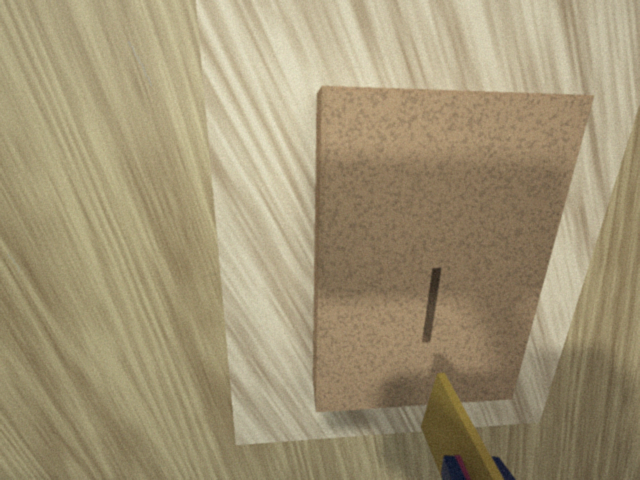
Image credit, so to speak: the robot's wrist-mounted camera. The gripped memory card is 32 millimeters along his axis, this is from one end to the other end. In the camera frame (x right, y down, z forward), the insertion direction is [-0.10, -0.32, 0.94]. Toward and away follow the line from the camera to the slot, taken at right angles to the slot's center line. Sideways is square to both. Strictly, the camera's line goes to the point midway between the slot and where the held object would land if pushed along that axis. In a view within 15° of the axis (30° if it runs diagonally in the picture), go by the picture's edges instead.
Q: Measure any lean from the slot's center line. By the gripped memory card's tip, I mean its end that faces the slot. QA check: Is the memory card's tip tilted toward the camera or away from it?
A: The tip is tilted 10° toward the camera.

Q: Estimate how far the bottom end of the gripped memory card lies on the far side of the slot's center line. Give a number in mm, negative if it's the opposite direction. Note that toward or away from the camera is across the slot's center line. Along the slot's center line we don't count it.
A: 18.5

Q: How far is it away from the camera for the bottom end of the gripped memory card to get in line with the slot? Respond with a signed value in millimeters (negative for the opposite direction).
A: -18.5
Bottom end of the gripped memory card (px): [431, 400]
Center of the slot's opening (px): [431, 306]
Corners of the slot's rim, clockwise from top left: [432, 267], [441, 267], [430, 342], [421, 342]
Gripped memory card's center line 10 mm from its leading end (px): [448, 437]
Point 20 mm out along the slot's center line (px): [468, 351]
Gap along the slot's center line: 10.9 mm
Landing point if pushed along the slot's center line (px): [416, 373]
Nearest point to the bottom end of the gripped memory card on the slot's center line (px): [449, 328]
